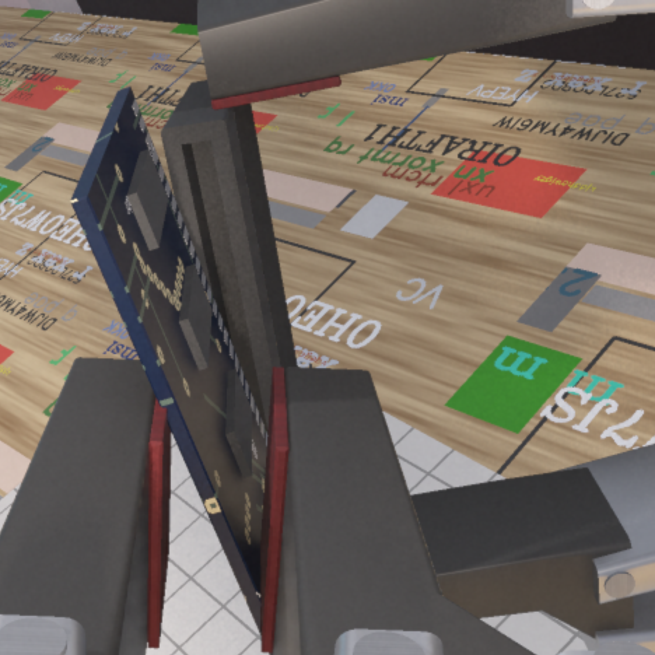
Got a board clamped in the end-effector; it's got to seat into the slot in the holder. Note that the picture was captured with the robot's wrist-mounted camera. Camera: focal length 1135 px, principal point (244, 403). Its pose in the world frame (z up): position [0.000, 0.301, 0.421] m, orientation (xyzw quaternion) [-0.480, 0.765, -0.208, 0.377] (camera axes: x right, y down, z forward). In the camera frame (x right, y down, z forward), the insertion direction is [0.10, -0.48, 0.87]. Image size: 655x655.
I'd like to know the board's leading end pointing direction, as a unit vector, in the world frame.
[0.96, -0.18, -0.23]
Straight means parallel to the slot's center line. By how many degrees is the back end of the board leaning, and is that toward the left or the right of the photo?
6°, toward the right.
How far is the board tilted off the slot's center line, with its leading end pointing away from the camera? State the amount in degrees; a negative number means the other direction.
+2
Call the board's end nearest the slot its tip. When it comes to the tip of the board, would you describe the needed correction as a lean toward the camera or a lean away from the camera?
Toward
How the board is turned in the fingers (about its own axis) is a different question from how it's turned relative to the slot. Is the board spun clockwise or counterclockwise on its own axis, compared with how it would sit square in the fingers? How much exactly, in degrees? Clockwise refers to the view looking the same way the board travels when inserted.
22° counterclockwise
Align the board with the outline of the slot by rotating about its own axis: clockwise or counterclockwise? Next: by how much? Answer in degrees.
9° clockwise
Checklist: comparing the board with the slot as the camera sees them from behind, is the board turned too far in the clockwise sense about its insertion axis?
No
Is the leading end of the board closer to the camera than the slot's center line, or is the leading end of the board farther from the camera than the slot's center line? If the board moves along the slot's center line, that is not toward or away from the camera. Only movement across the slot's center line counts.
closer
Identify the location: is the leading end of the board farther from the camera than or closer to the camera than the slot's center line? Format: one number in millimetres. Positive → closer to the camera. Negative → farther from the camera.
+8.7
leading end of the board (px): (224, 340)
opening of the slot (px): (247, 395)
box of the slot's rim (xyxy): [181, 140, 301, 601]
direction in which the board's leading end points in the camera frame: [0.00, -0.48, 0.88]
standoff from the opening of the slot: 3.1 mm
